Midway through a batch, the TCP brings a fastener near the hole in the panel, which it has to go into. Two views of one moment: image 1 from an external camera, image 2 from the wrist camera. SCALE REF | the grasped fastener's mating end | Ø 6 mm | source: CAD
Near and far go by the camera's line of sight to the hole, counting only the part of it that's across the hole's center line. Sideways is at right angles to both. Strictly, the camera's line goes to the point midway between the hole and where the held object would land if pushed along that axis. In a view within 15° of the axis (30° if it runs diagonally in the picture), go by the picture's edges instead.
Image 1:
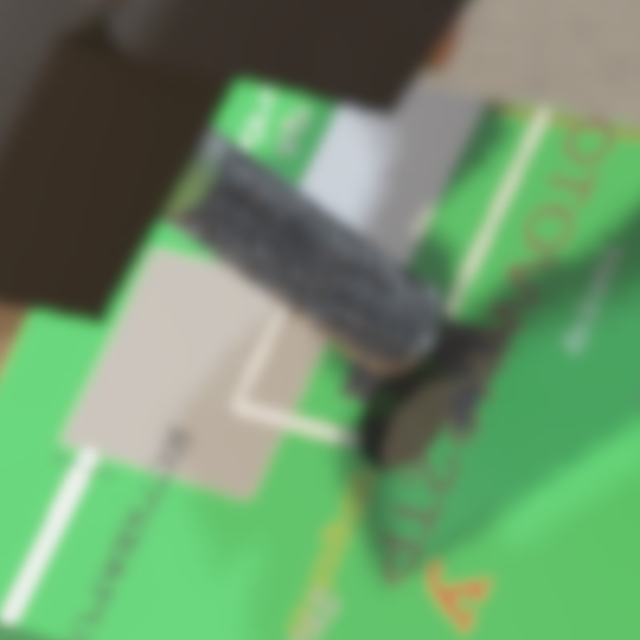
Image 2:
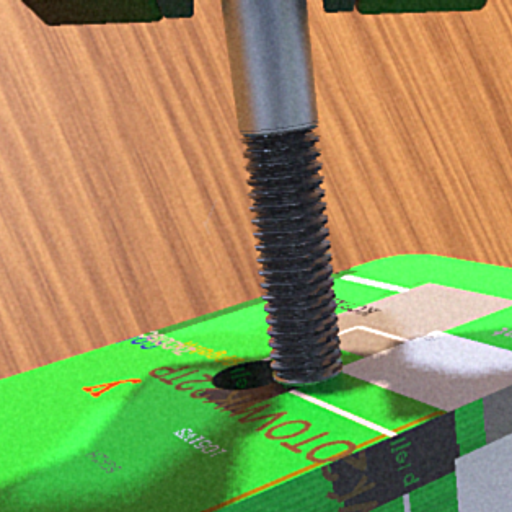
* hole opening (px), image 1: (403, 415)
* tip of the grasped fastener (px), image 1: (402, 329)
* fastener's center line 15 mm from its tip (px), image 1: (229, 203)
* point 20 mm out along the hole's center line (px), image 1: (169, 254)
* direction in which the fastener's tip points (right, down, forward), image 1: [0.61, 0.50, 0.62]
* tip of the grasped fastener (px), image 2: (308, 373)
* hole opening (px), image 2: (250, 374)
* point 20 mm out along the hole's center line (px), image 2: (204, 123)
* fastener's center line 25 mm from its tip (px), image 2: (267, 33)
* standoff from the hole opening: 0.2 mm
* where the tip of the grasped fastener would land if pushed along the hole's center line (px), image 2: (308, 376)
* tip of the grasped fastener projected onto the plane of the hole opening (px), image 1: (405, 330)
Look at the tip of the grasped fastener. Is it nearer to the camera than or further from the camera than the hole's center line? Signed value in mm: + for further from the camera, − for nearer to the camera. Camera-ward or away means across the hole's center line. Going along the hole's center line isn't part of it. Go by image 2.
-2.8
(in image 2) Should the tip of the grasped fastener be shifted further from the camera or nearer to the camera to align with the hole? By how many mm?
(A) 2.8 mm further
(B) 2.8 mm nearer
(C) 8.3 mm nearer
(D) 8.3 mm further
A
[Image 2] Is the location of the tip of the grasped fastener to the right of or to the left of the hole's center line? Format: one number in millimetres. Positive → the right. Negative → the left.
4.7
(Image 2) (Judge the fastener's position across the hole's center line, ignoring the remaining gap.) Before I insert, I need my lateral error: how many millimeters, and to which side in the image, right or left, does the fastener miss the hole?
4.7 mm, right
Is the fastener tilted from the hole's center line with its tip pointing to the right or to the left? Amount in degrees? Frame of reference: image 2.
left, 1.6 degrees
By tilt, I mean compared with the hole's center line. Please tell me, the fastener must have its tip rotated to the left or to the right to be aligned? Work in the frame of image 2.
To the right.
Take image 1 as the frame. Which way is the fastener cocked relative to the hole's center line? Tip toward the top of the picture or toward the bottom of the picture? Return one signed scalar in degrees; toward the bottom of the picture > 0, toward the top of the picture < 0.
0.6
